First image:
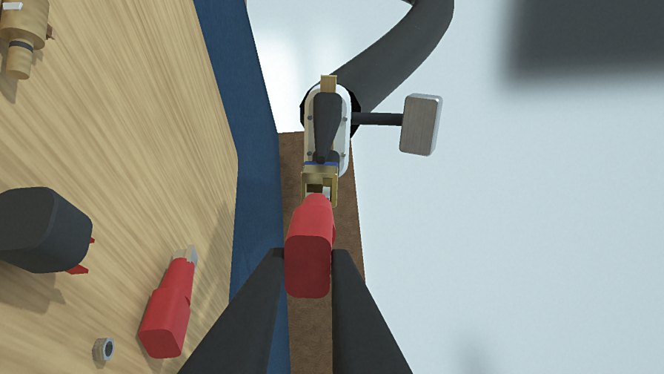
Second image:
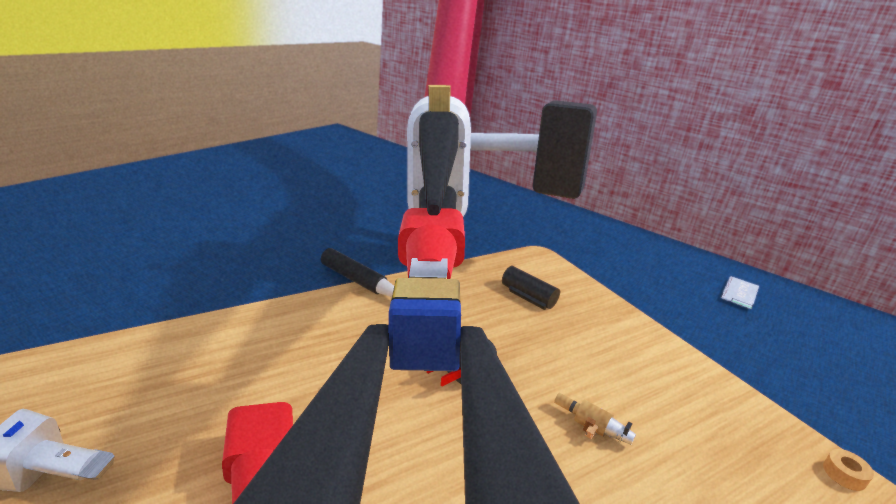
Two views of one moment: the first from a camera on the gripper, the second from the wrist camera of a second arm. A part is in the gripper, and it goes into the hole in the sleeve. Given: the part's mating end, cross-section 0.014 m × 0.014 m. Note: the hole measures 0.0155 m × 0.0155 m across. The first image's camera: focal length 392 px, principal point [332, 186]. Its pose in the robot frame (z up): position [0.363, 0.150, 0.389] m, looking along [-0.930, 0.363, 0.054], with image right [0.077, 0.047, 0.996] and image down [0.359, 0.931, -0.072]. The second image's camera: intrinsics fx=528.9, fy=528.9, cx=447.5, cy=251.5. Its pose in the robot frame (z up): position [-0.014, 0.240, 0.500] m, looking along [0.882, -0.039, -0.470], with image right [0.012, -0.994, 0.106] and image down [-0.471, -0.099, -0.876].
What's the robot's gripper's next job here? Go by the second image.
It's lined up and straight, so push it straight in.
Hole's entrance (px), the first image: [318, 190]
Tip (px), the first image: [318, 197]
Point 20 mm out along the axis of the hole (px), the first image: [317, 203]
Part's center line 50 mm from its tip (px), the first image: [311, 239]
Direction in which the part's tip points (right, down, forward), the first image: [0.03, -0.37, 0.93]
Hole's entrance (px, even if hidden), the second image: [427, 306]
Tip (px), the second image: [427, 293]
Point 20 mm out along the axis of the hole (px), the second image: [429, 282]
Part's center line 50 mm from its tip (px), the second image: [431, 244]
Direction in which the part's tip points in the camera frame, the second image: [0.00, 0.38, -0.93]
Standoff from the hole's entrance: 10.4 mm
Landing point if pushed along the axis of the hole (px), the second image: [426, 306]
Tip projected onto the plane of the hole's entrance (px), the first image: [318, 190]
